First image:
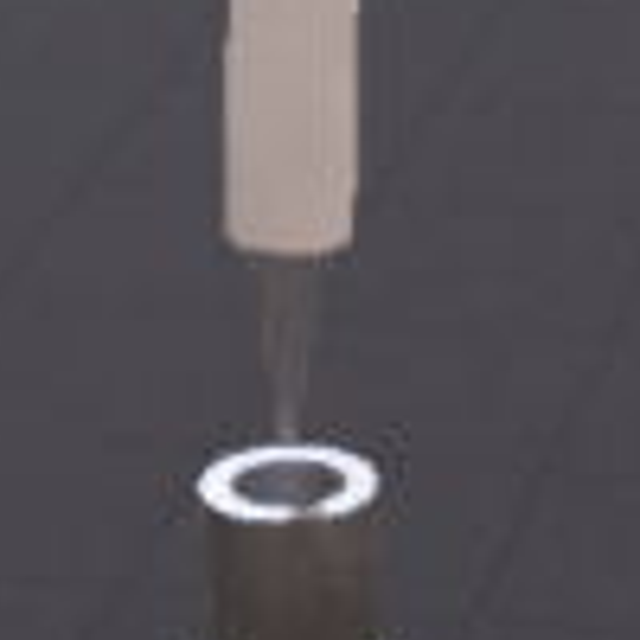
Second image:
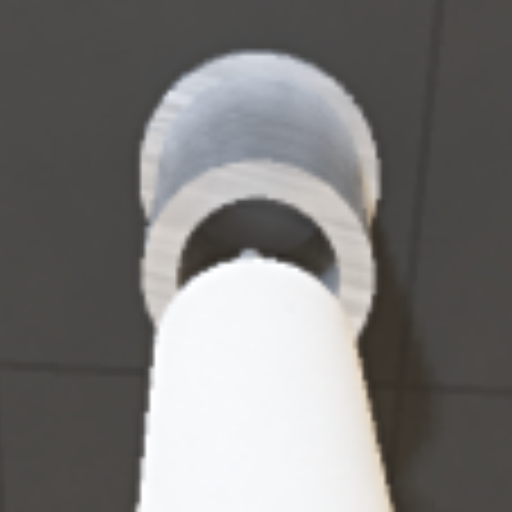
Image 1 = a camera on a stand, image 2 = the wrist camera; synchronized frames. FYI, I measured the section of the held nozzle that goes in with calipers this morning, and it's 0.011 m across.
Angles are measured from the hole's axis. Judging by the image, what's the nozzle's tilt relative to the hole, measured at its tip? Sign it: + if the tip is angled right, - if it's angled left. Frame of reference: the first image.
-2°
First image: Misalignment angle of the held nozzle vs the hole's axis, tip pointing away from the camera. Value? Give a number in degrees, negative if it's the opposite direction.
-5
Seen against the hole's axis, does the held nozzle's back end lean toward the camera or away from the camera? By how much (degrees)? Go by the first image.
Away, 5 deg
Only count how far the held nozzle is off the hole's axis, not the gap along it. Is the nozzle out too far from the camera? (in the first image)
Yes
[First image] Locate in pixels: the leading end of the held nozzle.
(287, 444)
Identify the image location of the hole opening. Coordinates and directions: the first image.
(288, 483)
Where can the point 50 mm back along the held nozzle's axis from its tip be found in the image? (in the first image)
(292, 71)
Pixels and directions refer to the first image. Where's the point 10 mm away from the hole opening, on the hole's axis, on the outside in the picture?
(286, 412)
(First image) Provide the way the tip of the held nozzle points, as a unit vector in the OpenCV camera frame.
[-0.02, 0.95, 0.30]
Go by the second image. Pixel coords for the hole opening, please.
(258, 280)
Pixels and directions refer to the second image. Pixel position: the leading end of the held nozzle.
(250, 262)
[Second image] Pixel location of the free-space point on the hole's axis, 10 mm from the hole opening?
(258, 321)
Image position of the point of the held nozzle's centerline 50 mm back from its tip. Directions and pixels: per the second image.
(261, 465)
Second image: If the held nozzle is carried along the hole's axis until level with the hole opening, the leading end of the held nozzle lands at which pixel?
(250, 246)
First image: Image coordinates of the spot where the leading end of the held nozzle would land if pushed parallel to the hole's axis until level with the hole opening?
(287, 472)
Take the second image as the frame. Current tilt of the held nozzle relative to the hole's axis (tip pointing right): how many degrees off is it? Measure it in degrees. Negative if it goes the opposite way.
-1
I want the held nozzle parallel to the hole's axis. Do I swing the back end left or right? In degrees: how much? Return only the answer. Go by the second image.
Left, 1 deg
